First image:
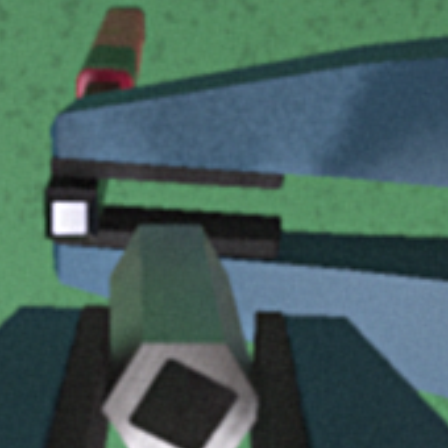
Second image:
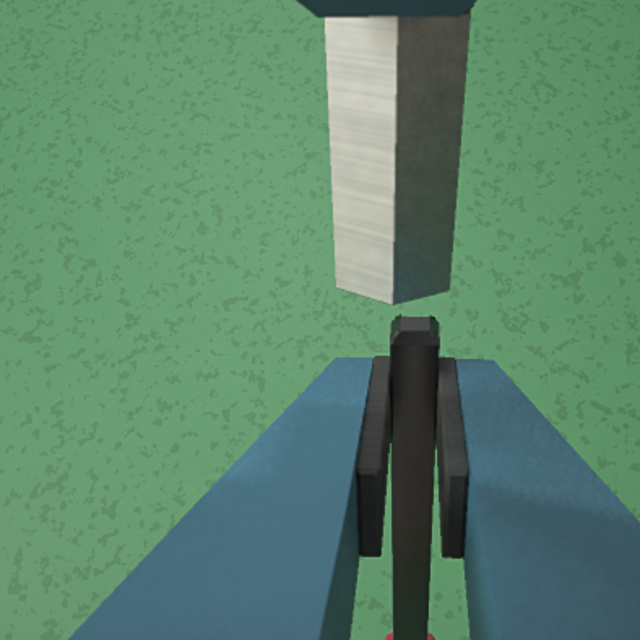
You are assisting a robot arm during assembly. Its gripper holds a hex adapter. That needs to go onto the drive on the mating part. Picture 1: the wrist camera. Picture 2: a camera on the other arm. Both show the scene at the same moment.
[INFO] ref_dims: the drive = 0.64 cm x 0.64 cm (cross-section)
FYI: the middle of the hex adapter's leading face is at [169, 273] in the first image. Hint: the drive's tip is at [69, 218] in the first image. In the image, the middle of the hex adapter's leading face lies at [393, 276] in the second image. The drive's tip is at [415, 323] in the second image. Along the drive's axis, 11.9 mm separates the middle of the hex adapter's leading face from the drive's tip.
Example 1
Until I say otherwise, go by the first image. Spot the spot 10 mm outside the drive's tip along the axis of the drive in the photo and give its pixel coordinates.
[61, 245]

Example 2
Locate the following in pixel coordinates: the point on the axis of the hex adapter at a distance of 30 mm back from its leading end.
[181, 395]

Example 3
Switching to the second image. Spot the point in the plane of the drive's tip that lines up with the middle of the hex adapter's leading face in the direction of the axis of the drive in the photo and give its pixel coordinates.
[394, 373]

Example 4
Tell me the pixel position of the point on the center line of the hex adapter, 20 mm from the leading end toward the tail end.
[397, 57]

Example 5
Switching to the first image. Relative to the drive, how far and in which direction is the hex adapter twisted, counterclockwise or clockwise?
It's twisted 29° clockwise.

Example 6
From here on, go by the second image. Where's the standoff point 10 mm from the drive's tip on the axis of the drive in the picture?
[416, 249]

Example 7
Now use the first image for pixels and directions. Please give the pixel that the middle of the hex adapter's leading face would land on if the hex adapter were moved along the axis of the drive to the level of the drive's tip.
[169, 238]

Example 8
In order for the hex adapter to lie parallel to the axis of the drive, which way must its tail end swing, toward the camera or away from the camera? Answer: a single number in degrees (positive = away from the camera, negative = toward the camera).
2

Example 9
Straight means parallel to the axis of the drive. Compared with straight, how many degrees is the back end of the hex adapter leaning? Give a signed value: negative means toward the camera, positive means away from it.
-2°

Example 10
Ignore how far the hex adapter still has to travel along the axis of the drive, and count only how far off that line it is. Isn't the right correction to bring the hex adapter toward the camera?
Yes

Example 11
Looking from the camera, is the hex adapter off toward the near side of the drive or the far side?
Far side

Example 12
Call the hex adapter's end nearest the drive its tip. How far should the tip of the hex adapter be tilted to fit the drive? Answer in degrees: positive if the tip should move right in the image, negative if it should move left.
+2°

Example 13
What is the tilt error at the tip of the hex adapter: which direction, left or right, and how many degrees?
Left, 2°

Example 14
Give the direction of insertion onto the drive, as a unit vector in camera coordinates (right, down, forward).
[0.01, -0.41, 0.91]

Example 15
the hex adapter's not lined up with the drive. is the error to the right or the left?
to the right

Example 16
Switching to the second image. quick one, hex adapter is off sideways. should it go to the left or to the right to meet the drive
to the right

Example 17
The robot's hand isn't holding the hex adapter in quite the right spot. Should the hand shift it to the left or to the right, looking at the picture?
It should shift it to the right.
